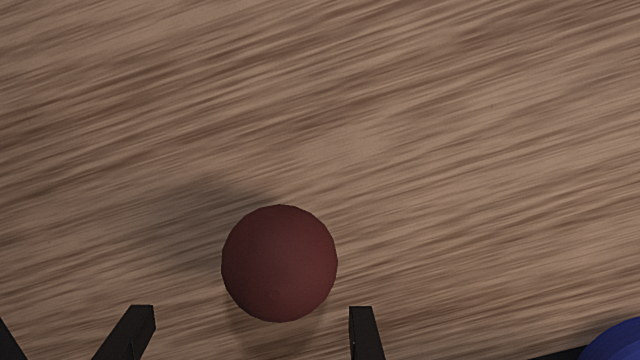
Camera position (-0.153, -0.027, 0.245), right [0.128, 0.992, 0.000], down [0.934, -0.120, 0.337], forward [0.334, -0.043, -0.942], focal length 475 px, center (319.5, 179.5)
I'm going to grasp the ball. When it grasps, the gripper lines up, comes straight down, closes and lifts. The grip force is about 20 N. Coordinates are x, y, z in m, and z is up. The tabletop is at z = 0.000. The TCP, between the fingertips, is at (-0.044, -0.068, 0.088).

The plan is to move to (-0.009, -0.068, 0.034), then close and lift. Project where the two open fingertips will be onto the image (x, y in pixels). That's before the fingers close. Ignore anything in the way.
(204, 309) and (350, 310)

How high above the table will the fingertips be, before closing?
0.034 m

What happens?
It slips out as the fingers close.

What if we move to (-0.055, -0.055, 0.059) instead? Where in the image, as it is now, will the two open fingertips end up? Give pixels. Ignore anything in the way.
(199, 252) and (371, 252)
